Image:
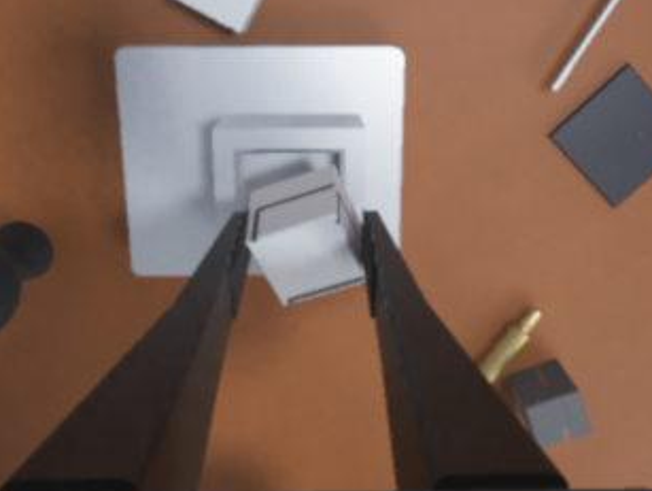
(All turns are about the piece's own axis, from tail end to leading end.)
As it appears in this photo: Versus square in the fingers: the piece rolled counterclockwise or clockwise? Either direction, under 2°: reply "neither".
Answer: counterclockwise
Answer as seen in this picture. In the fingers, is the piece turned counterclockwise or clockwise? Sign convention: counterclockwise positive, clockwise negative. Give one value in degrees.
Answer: 22
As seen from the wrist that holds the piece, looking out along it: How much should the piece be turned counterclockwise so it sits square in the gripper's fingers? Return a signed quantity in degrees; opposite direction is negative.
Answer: -22
